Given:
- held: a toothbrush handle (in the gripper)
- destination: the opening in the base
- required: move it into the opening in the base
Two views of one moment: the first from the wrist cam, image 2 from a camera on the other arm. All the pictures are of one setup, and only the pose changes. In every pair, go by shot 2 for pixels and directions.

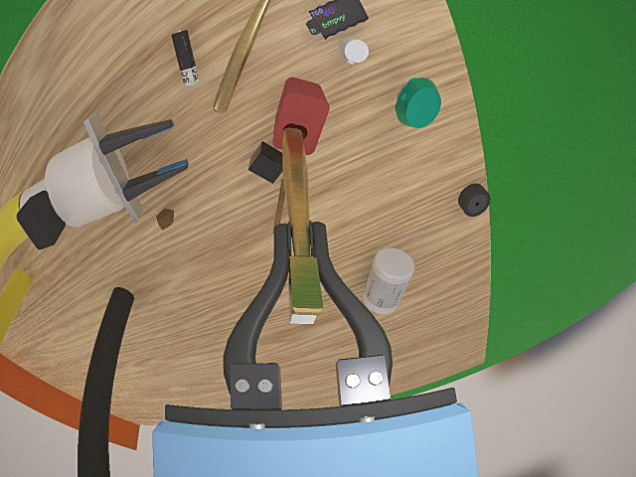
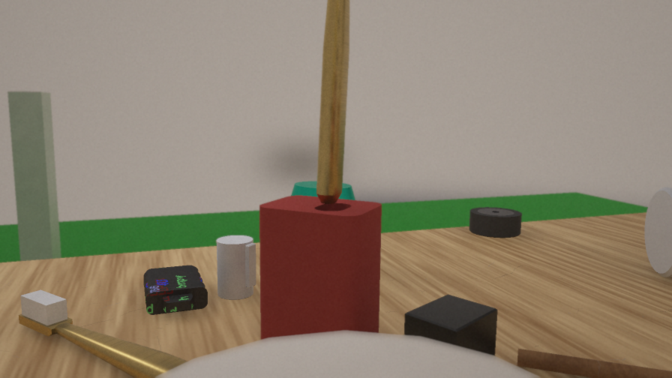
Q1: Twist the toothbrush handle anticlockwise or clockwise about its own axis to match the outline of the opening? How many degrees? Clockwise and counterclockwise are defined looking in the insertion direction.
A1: clockwise, 6 degrees

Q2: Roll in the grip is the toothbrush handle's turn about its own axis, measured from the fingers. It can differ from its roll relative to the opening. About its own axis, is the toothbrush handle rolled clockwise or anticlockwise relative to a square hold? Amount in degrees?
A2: clockwise, 12 degrees

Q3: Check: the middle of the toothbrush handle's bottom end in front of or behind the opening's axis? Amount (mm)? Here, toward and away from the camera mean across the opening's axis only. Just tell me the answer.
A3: in front, 1.8 mm
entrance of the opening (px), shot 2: (333, 207)
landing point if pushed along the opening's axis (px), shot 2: (328, 207)
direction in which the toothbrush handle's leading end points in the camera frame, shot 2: [-0.05, 0.99, 0.13]

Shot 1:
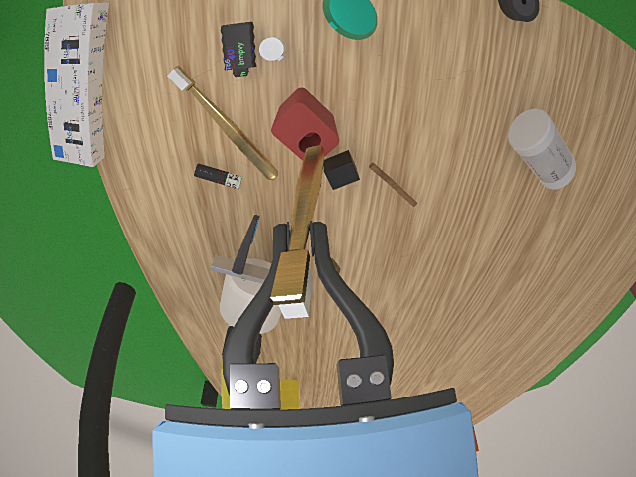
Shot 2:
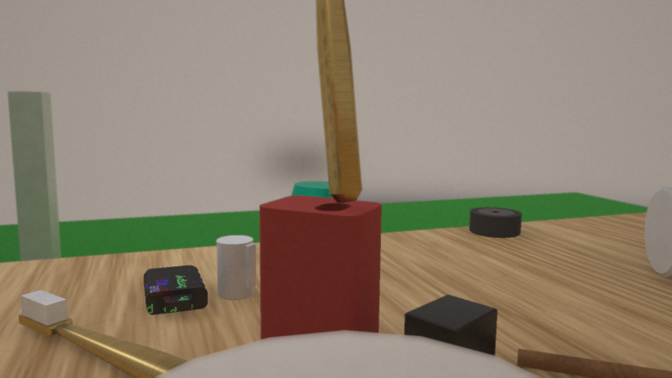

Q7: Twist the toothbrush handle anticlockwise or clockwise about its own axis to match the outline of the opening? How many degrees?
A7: anticlockwise, 32 degrees

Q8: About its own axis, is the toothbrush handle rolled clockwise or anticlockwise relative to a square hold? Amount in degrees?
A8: anticlockwise, 12 degrees

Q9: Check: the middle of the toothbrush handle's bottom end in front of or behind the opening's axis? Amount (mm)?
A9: in front, 2.9 mm
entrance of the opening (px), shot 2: (333, 207)
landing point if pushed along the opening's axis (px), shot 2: (346, 208)
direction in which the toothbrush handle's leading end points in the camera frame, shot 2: [0.08, 0.99, 0.10]

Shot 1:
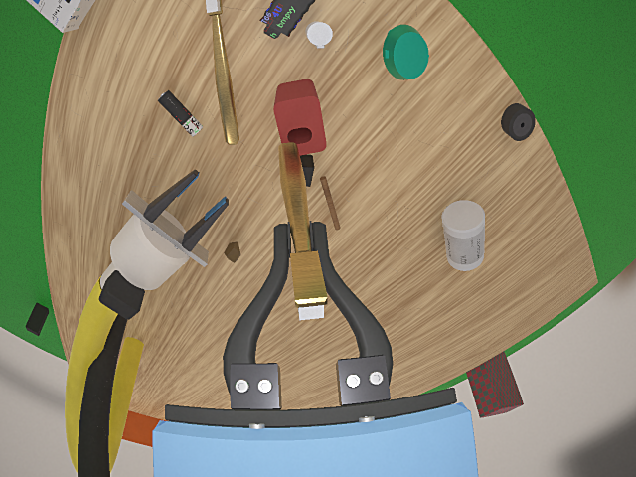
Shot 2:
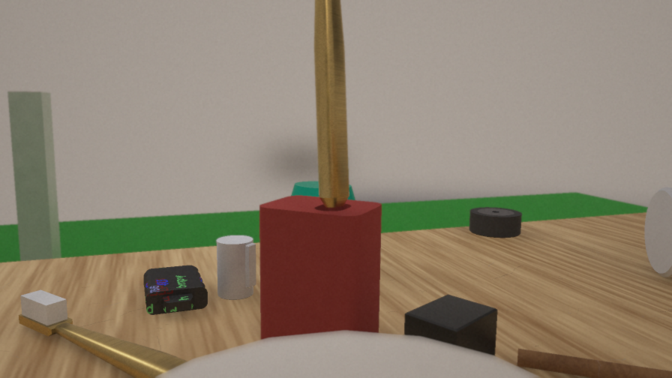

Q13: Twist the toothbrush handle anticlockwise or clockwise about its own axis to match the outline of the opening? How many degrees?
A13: anticlockwise, 9 degrees

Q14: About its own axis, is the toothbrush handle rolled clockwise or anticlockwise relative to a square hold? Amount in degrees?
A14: 0 degrees

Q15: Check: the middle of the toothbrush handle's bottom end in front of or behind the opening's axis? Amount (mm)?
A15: in front, 11.7 mm
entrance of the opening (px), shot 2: (333, 207)
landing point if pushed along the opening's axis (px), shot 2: (334, 212)
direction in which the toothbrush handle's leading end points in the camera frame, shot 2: [0.03, 1.00, 0.05]
